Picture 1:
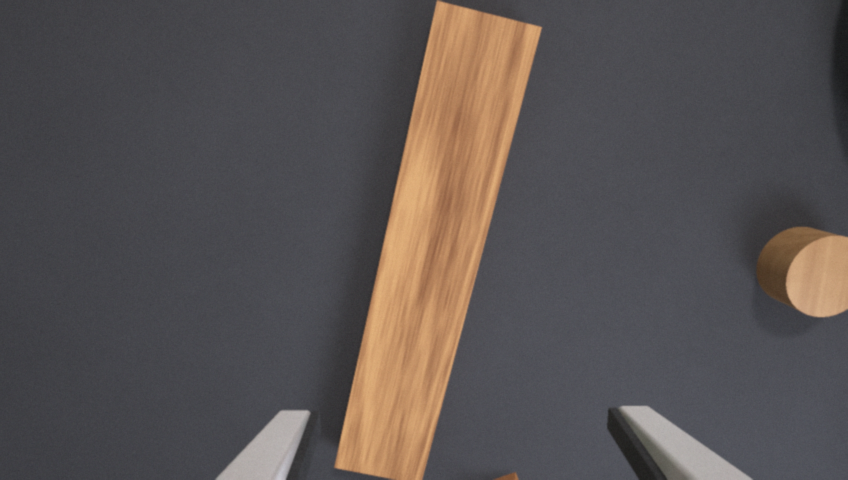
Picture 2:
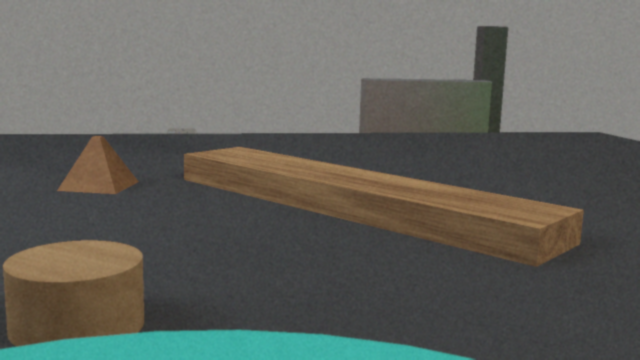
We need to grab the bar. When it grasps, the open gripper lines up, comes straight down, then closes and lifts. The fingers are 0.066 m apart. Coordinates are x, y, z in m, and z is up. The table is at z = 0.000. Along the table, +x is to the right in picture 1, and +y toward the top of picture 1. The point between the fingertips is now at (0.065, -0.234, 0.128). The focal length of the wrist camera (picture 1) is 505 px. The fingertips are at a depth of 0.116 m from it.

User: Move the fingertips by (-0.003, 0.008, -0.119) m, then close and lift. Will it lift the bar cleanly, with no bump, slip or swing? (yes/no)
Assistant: yes

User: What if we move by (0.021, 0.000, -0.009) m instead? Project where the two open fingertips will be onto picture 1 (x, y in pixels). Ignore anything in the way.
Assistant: (411, 398) and (675, 395)

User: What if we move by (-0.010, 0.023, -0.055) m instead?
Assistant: (317, 261) and (519, 259)
